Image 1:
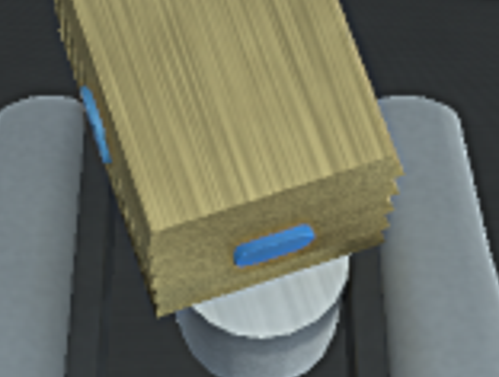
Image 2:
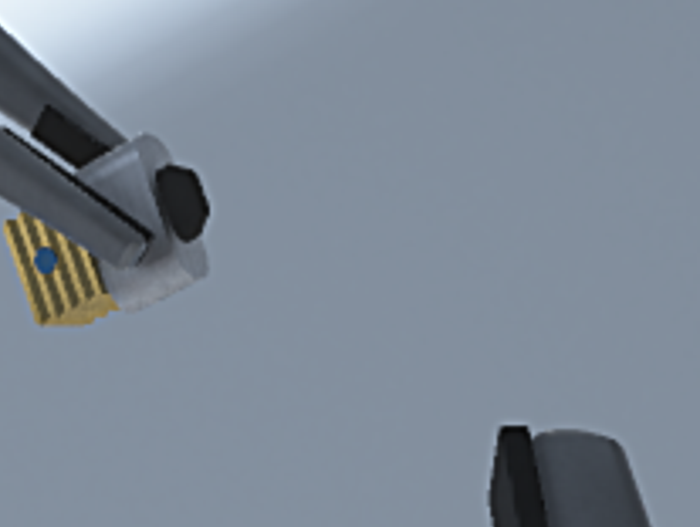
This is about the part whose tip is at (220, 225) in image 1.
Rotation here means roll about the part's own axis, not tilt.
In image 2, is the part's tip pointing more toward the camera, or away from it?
Toward
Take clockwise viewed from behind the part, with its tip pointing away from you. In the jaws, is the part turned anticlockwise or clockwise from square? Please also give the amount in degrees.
Anticlockwise, 19 deg
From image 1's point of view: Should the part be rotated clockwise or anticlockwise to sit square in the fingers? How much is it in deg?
Clockwise, 19 deg
